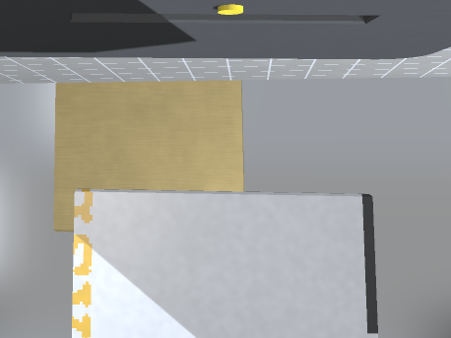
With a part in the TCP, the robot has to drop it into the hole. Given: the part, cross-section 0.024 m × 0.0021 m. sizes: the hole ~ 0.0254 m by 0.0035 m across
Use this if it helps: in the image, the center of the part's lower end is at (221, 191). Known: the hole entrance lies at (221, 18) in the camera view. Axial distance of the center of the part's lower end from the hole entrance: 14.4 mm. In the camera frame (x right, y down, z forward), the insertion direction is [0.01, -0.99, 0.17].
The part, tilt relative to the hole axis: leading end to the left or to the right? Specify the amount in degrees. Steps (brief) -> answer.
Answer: Leading end at (221, 191)
10 mm back along its center line: (222, 318)
If it were straight, that would be at (224, 318)
The difference has a component of 1.3 px to the left
At about 12.7 px/mm, that's 1.3 / 12.7 = 0.1 mm
Its back end leans asin(0.1 / 10) = 1° that way, so its leading end points to the right
Final answer: Right, 1°
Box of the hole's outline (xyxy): [71, 13, 377, 23]
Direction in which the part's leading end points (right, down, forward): [0.02, -0.99, 0.17]
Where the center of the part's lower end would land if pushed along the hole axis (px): (218, 18)
